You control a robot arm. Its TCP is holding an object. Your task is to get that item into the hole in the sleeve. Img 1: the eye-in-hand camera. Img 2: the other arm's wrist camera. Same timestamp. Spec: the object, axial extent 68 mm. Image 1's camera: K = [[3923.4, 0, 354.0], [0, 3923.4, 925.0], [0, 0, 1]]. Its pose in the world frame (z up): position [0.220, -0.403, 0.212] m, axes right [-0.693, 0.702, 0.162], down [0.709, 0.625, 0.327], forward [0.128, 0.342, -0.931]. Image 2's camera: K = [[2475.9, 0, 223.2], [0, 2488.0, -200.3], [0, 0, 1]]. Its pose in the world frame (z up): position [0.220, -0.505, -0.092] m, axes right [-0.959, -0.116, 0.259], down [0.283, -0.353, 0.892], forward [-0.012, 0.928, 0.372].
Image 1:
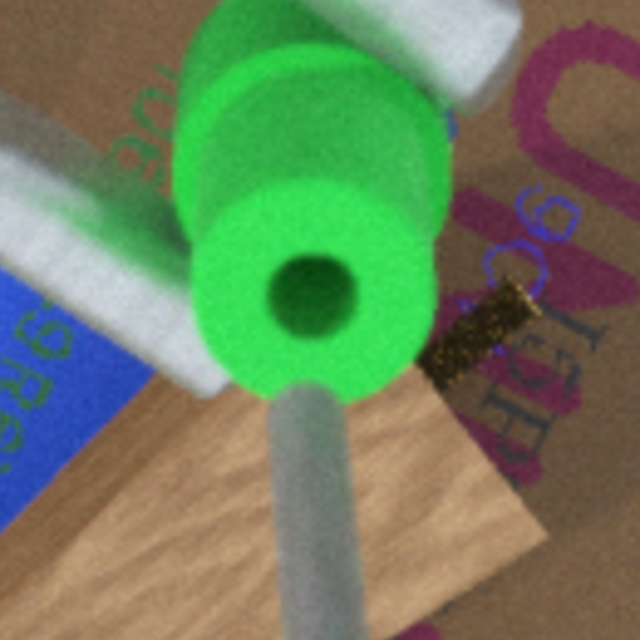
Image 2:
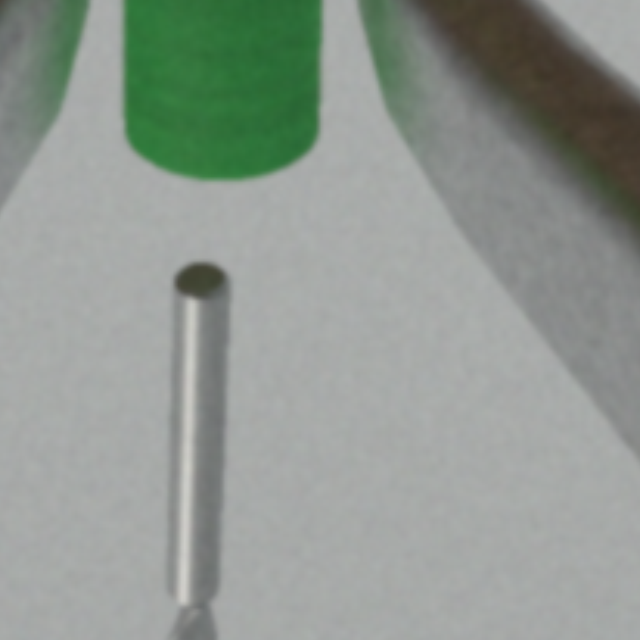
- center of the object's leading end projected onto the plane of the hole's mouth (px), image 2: (202, 127)
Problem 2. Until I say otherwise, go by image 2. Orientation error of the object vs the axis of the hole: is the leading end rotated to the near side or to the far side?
near side
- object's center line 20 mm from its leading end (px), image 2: (196, 485)
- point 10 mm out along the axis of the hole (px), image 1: (314, 371)
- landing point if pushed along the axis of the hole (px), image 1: (304, 319)
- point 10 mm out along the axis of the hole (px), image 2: (220, 250)
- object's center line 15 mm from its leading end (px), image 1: (318, 553)
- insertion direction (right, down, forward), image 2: [0.01, -0.91, -0.41]
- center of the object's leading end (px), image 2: (202, 276)
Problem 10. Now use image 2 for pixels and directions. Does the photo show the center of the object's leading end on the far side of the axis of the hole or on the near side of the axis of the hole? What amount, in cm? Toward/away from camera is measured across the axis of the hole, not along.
0.04 cm to the far side
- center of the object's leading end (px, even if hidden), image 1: (305, 413)
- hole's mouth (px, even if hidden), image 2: (221, 131)
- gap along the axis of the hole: 1.25 cm
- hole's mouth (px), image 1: (313, 298)
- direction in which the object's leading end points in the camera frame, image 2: [0.03, -0.88, -0.47]
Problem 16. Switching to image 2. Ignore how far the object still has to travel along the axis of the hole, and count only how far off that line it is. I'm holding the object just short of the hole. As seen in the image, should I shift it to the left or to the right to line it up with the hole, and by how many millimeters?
To the right, 1.3 mm
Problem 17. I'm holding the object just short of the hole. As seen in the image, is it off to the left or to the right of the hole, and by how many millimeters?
To the left, 1.3 mm
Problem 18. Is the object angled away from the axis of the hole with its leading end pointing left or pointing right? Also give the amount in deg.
1° right
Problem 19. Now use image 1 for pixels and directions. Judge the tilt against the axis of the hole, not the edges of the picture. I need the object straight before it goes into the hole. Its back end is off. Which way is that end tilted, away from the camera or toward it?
Away from the camera.
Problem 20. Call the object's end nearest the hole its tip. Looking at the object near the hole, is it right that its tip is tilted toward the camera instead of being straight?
Yes
